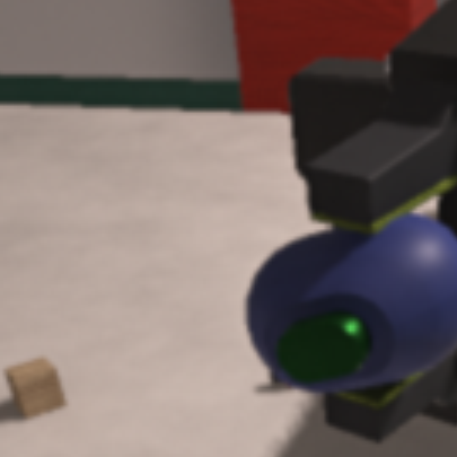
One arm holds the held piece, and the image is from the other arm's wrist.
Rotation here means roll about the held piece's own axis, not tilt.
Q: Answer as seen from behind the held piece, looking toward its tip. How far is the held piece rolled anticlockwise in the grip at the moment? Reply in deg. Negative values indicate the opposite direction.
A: -20
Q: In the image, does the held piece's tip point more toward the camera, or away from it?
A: toward
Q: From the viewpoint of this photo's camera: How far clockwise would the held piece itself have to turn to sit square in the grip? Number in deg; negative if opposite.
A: +20
